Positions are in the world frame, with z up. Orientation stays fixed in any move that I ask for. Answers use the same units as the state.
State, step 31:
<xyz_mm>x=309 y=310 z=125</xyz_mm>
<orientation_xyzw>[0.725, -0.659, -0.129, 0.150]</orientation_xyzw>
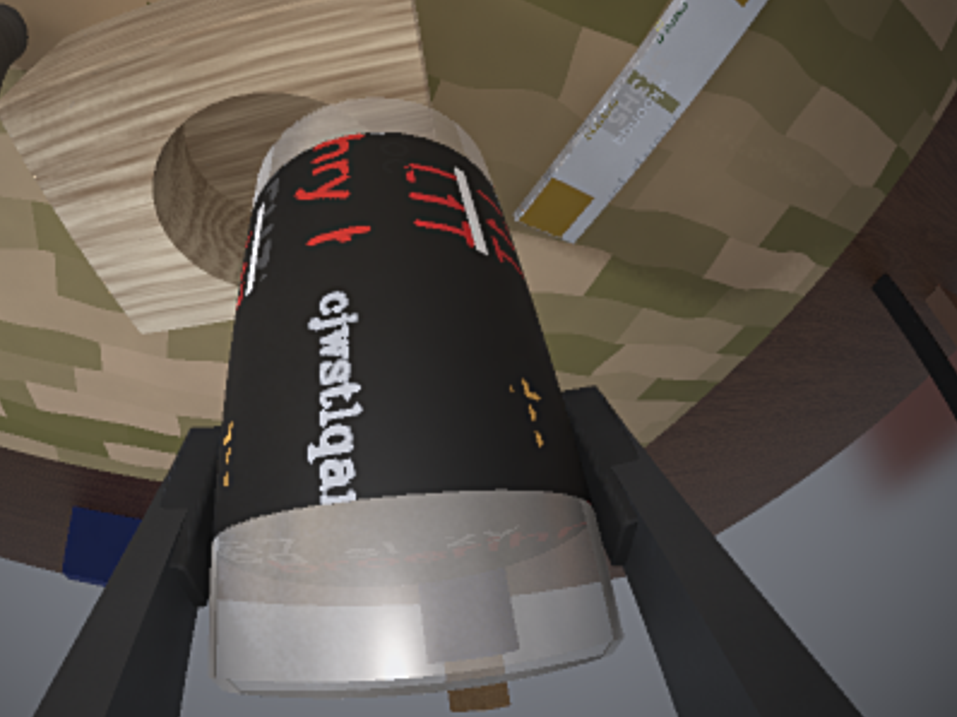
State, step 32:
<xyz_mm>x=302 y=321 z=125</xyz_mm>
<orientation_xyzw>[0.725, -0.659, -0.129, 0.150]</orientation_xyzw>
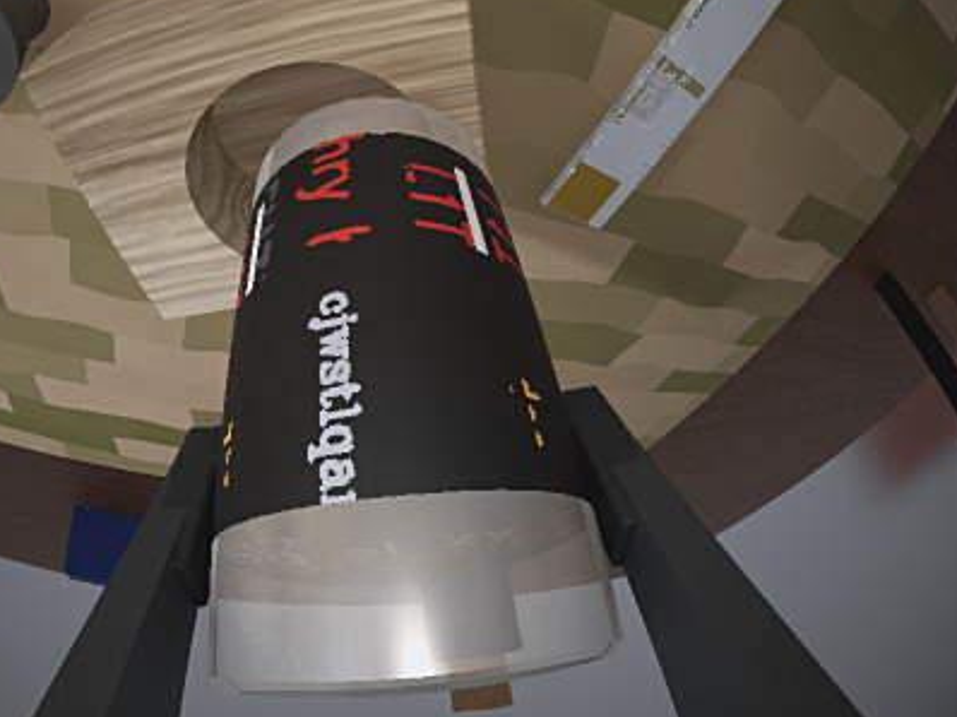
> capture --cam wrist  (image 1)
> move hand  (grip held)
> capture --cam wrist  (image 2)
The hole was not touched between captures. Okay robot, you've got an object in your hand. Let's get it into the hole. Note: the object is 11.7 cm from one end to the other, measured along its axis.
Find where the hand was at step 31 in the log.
x=309 y=310 z=125
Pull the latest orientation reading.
[0.725, -0.659, -0.129, 0.150]
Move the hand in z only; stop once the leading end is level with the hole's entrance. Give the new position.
x=302 y=321 z=122
